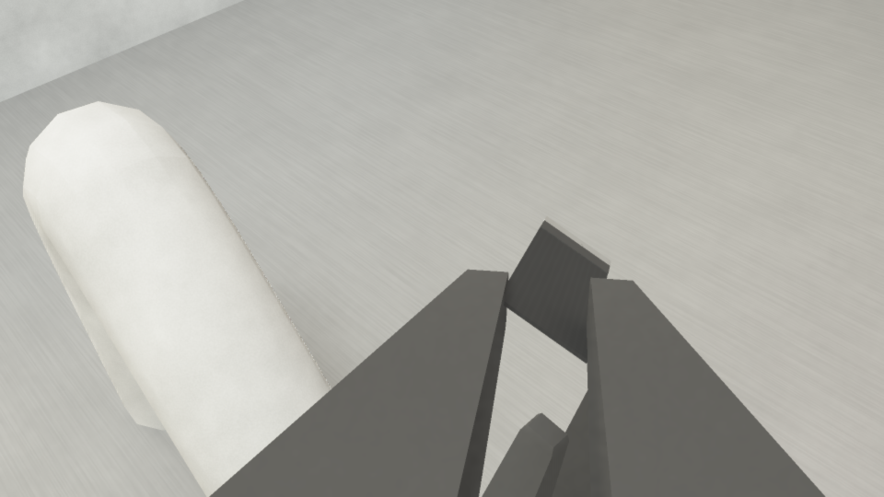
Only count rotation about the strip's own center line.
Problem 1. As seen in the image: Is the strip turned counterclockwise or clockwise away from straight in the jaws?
Clockwise
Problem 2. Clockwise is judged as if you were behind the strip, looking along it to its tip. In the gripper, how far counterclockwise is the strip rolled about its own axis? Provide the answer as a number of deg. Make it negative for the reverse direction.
-31
